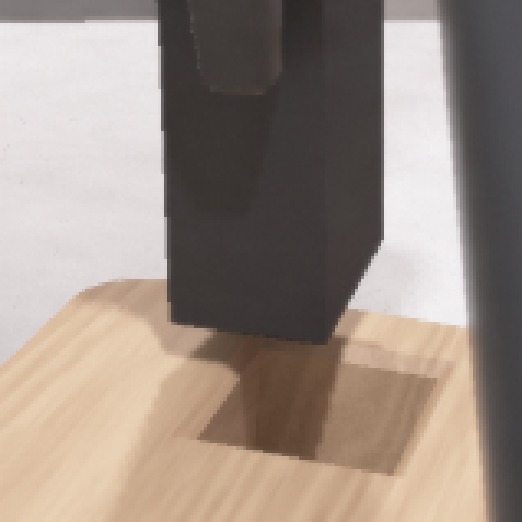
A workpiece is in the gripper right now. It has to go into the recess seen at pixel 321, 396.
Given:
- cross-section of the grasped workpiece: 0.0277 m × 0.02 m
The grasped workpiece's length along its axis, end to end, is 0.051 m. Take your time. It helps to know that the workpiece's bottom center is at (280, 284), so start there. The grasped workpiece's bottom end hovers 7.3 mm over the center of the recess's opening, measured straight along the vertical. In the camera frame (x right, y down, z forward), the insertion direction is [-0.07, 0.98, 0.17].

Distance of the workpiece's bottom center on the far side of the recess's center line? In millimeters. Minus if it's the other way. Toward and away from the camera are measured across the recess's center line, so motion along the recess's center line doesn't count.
+17

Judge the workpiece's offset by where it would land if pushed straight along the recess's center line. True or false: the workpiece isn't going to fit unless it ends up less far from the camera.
True

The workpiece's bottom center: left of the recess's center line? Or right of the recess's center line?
left

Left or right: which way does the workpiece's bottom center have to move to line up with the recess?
right

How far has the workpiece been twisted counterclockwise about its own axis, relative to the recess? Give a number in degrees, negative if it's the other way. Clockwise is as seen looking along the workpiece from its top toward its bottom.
-2

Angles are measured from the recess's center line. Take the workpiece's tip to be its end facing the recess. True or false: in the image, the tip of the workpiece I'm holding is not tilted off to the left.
True

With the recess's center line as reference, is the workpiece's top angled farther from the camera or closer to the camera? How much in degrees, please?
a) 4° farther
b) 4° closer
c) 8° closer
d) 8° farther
c
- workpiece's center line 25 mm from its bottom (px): (277, 102)
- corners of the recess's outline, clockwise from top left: (262, 335), (439, 364), (390, 468), (191, 431)
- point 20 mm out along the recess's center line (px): (334, 236)
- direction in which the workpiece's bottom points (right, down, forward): [0.02, 0.95, 0.30]
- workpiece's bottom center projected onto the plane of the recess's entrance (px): (276, 338)
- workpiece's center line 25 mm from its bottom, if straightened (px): (295, 93)
